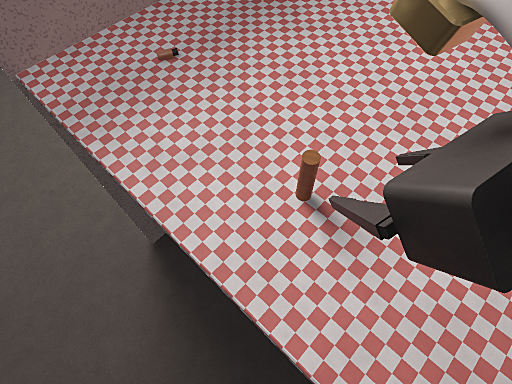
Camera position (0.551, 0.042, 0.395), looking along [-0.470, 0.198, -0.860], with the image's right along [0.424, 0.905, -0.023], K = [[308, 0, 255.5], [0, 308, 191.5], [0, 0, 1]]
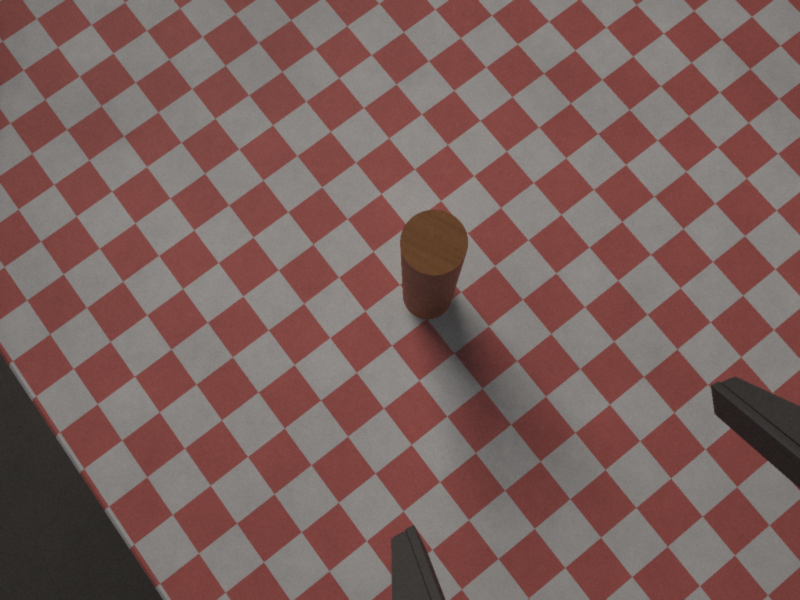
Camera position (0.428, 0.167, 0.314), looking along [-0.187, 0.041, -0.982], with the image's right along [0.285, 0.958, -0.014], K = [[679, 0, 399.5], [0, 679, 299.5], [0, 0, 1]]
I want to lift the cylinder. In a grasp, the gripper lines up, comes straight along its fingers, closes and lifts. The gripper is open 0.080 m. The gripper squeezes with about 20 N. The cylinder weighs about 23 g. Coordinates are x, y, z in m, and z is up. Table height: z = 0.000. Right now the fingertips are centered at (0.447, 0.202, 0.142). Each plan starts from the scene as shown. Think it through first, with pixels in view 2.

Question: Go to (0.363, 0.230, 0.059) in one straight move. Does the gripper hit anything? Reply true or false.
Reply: Path of the gripper's tip: (568, 466) to (516, 223)
Height above the table: 0.142 m to 0.059 m
After 0.103 m, a finger hits the cylinder at (418, 281).
Answer: true

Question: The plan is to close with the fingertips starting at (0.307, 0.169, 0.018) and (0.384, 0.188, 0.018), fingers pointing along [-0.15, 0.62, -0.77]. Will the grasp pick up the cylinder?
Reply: Open fingertips: (337, 174) and (426, 322)
Their height above the table: 0.018 m
Way in: clear.
The fingers overlap it by 0.010 m from their tips.
They only catch its edge, so the first finger pushes it aside.
Answer: No

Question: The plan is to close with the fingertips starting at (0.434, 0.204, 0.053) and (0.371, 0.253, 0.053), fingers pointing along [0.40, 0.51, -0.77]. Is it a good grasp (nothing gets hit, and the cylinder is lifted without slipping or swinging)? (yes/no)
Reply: Open fingertips: (506, 418) and (574, 229)
Their height above the table: 0.053 m
Way in: clear.
The fingers overlap it by 0.054 m from their tips.
They only catch its edge, so the first finger pushes it aside.
Answer: no

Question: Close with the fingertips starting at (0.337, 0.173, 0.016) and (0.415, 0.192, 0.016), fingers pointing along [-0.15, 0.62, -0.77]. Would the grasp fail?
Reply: Open fingertips: (364, 234) and (455, 386)
Their height above the table: 0.016 m
Way in: clear.
The fingers overlap it by 0.005 m from their tips.
They only catch its edge, so the first finger pushes it aside.
Answer: Yes

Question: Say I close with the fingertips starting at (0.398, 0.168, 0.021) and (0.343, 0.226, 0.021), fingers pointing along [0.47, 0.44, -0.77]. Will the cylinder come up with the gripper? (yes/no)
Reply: Open fingertips: (391, 364) and (481, 210)
Their height above the table: 0.021 m
Way in: clear.
The fingers overlap it by 0.029 m from their tips.
Width at the pads: 0.022 m
Once gripped, the pads press on it head-on.
Weight: about 23 g
Center of mass: (430, 272)
The pads can hold that.
Answer: yes

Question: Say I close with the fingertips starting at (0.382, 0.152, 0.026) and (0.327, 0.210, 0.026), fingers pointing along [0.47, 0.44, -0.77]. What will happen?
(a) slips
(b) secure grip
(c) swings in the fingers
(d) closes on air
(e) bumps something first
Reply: Open fingertips: (344, 338) and (437, 184)
Their height above the table: 0.026 m
Way in: clear.
Between the pads: nothing. They close 0.005 m to the side of it.
Answer: d

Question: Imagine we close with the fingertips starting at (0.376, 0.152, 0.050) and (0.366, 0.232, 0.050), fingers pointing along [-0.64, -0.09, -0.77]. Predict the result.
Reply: Open fingertips: (335, 316) and (518, 234)
Their height above the table: 0.050 m
Way in: clear.
The fingers overlap it by 0.021 m from their tips.
Width at the pads: 0.022 m
Once gripped, the pads press on it head-on.
Weight: about 23 g
Center of mass: (430, 272)
The pads can hold that.
Answer: It's held firmly, and lifts cleanly.

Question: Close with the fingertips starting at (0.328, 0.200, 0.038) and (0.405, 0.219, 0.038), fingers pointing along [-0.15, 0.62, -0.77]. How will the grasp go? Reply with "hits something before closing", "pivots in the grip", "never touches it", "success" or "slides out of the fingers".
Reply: Open fingertips: (414, 182) and (514, 342)
Their height above the table: 0.038 m
Way in: clear.
The fingers overlap it by 0.048 m from their tips.
Width at the pads: 0.022 m
Once gripped, the pads press on it head-on.
Weight: about 23 g
Center of mass: (430, 272)
The pads can hold that.
Answer: success
